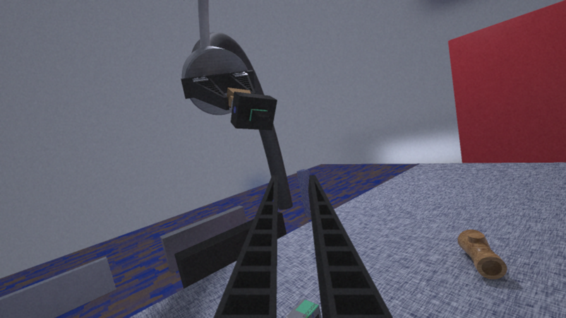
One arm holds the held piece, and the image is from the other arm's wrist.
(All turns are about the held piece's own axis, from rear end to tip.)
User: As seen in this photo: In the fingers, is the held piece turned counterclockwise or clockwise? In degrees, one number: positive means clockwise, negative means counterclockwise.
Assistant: 15
